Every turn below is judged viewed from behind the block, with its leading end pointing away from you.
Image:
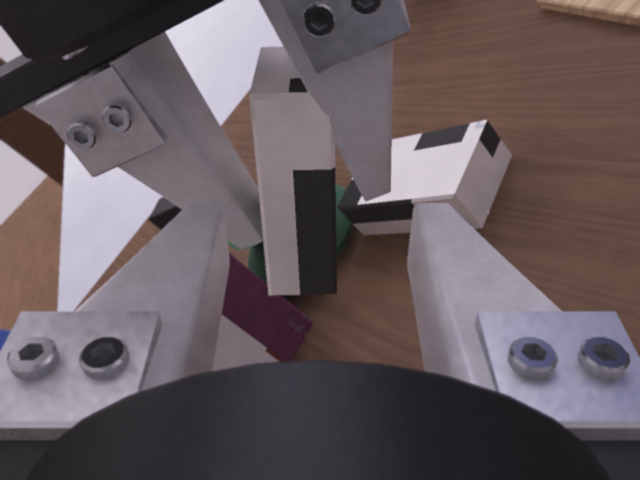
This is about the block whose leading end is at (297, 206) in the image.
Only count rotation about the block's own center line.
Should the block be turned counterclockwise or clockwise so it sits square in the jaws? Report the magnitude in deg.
24.4° clockwise
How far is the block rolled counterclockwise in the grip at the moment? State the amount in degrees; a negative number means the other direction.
+24.4
